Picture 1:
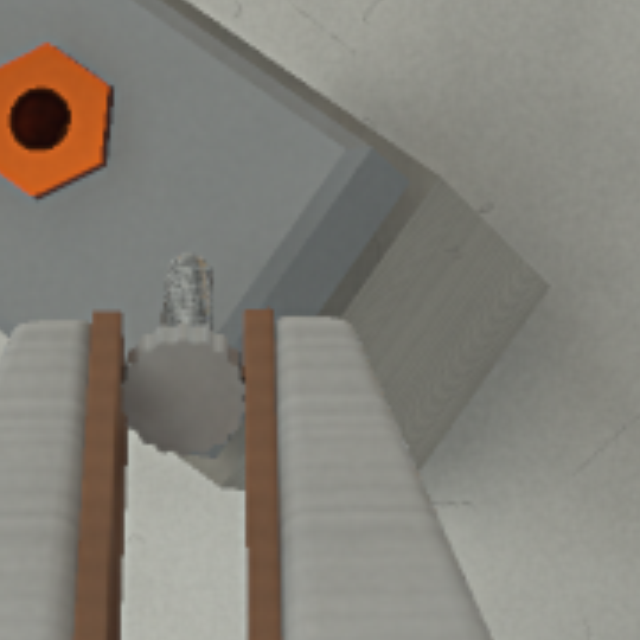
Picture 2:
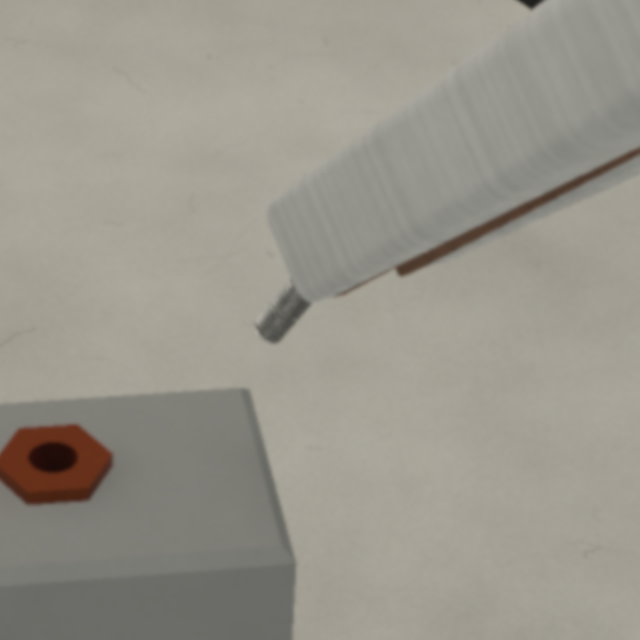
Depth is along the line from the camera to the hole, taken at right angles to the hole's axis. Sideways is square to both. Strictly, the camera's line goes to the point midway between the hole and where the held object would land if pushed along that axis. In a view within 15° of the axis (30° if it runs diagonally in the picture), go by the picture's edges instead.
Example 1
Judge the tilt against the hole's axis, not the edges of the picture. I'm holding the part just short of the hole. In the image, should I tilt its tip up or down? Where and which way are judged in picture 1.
Down
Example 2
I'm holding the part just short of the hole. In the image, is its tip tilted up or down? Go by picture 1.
Up
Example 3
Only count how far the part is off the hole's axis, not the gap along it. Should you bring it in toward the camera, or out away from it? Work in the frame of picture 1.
Out away from it
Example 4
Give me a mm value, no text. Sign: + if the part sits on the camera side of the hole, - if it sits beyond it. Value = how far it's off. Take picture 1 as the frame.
18.0
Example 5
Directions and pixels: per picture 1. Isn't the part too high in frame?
No
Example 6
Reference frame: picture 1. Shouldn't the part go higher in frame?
Yes
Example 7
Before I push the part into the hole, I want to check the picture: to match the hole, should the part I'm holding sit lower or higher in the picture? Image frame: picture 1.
higher
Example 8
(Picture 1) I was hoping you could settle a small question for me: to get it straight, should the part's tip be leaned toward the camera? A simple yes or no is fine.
Yes
